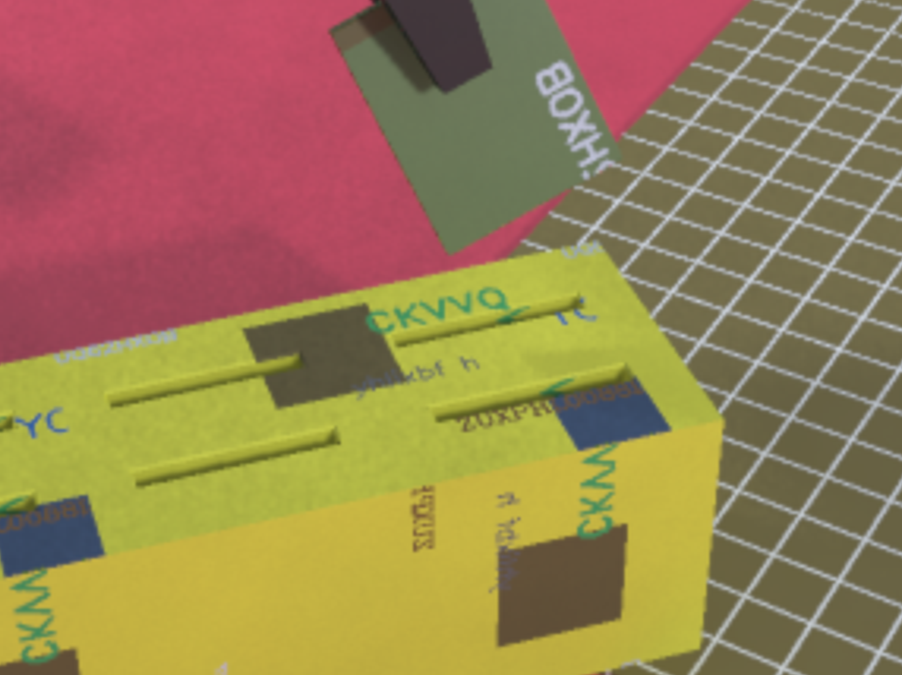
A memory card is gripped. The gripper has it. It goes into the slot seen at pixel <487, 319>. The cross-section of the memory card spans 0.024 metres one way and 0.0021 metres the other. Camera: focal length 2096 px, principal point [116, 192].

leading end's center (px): [534, 205]
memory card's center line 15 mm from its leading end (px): [481, 102]
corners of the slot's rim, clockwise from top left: [390, 332], [576, 293], [585, 306], [397, 346]
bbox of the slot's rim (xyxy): [390, 293, 585, 346]
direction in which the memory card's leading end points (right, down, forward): [0.48, 0.82, 0.30]
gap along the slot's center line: 15.9 mm
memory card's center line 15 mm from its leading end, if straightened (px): [537, 101]
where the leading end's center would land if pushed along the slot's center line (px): [530, 308]

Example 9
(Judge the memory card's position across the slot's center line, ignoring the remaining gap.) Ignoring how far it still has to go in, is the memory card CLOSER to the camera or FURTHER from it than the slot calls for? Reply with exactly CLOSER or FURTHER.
FURTHER

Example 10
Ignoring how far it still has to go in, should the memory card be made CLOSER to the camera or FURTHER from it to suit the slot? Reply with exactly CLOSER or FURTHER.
CLOSER

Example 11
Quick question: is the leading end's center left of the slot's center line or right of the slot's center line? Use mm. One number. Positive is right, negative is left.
5.3

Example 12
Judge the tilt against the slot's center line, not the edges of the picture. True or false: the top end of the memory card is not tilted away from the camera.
False

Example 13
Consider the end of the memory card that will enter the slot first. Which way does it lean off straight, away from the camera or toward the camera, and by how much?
Toward the camera, 10.1°

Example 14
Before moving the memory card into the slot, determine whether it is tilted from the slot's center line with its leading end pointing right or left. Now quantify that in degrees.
right, 25.8 deg
